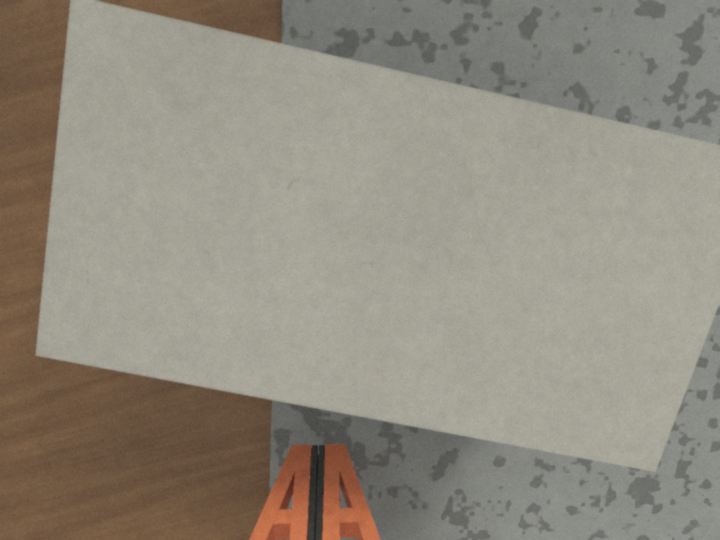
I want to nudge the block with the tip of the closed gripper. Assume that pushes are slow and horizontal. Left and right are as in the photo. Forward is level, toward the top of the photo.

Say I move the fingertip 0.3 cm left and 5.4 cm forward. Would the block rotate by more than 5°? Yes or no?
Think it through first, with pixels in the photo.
The push goes from (318, 451) to (301, 215).
In the photo, it goes mostly up.
The center of mass is at (382, 219). Projected to the push's height, it's at (376, 200).
The push's line passes left of the center of mass.
Pushing up, left of the center of mass, turns it clockwise.
Answer: Yes

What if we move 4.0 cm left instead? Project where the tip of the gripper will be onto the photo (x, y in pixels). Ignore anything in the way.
(140, 453)

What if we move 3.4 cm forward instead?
(315, 306)
